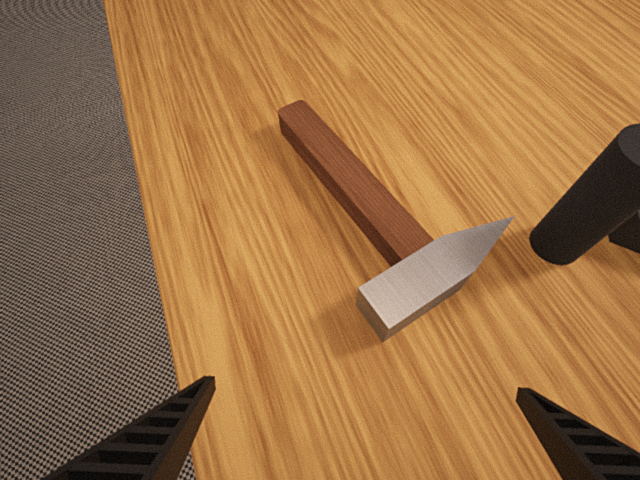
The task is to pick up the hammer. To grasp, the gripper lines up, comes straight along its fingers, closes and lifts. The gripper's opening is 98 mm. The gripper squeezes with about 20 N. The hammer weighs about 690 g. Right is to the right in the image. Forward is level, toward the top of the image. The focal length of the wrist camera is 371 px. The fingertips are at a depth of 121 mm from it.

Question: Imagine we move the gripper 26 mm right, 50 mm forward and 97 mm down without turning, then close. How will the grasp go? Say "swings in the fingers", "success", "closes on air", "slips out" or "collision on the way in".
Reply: slips out

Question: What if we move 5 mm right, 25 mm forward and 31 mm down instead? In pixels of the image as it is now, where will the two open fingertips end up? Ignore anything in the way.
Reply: [253, 334] and [481, 342]

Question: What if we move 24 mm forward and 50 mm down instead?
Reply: [250, 348] and [457, 354]

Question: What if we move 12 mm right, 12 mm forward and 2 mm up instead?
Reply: [254, 344] and [546, 353]
